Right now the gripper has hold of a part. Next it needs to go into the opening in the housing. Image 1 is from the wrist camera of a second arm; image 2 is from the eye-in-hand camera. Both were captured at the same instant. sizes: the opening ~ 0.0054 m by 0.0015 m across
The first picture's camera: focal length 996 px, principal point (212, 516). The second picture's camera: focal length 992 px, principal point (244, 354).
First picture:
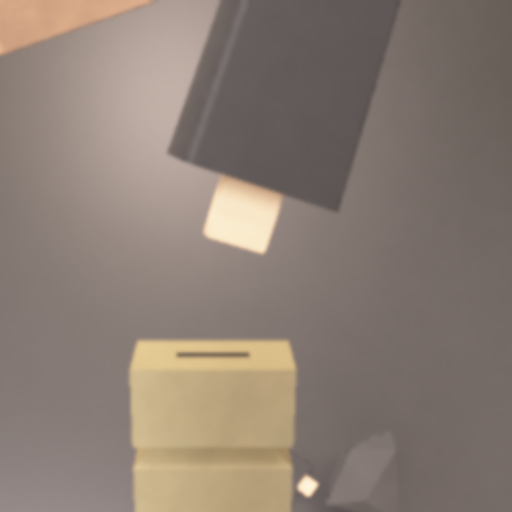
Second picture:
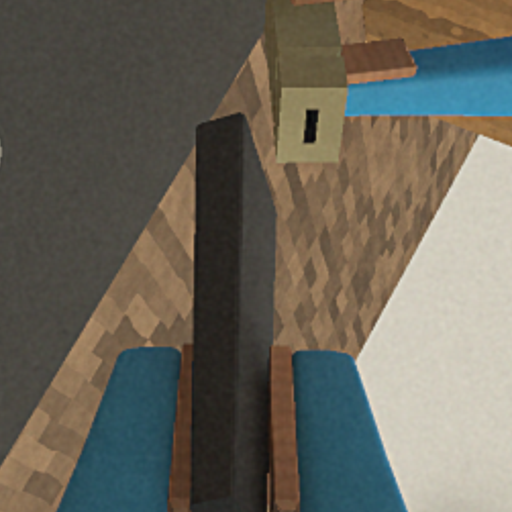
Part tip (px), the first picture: (233, 243)
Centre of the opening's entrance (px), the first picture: (212, 354)
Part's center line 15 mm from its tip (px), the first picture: (298, 44)
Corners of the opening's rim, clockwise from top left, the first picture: (176, 352), (249, 352), (249, 357), (176, 357)
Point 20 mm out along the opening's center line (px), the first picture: (212, 54)
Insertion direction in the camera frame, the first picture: [0.00, 0.91, 0.41]
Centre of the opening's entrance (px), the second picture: (311, 126)
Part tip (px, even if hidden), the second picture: (238, 154)
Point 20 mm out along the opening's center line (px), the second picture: (326, 250)
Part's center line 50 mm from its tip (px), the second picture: (231, 441)
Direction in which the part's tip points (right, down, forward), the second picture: [0.00, -0.59, 0.81]
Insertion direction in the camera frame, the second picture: [-0.05, -0.81, 0.58]
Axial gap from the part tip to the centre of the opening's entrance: 0.0065 m
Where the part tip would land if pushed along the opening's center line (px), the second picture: (235, 116)
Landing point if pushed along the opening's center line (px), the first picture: (233, 325)

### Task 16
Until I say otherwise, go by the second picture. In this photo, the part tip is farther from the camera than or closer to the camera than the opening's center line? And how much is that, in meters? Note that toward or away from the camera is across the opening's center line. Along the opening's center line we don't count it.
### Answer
Closer, 0.0027 m

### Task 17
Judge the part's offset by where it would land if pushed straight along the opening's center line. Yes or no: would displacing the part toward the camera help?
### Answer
No

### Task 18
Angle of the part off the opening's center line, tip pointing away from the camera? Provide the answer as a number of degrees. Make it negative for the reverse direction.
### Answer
18

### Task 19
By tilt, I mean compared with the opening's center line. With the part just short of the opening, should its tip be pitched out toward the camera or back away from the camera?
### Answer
Out toward the camera

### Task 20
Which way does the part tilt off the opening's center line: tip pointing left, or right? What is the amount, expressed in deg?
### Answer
Right, 1°

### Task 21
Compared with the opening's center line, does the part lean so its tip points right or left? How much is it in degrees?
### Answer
Right, 1°

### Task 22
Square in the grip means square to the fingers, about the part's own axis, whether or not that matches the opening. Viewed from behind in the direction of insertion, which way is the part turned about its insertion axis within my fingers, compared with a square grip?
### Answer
Anticlockwise

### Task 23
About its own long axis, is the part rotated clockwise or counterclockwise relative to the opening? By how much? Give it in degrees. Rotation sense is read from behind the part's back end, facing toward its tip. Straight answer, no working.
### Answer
Counterclockwise, 18°

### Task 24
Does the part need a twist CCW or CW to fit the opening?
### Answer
It needs an 18° twist CW.

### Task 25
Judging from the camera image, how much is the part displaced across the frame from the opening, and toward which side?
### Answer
8.8 mm toward the left

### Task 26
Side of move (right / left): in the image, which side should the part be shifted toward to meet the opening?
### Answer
Right
